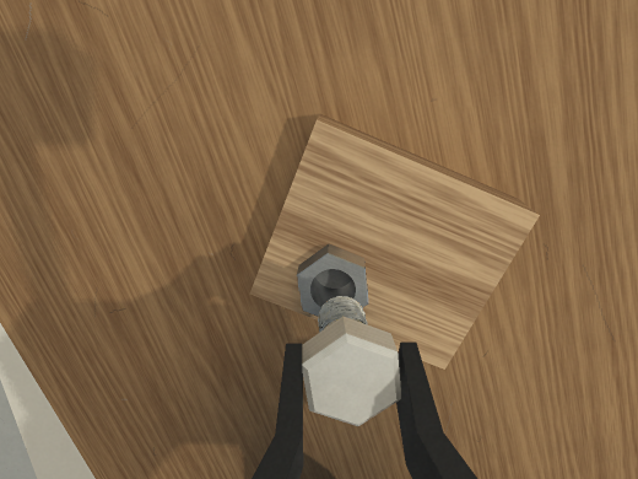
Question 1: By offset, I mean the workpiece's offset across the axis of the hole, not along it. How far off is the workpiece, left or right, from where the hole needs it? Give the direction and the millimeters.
3.4 mm right

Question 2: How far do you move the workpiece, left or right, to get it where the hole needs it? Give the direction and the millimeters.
3.4 mm left

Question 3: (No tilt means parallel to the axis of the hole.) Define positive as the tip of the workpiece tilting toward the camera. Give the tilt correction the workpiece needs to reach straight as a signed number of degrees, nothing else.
2

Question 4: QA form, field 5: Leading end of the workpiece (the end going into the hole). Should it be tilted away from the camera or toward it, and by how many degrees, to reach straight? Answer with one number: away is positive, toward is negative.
-2°

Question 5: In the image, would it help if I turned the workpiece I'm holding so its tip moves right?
Yes
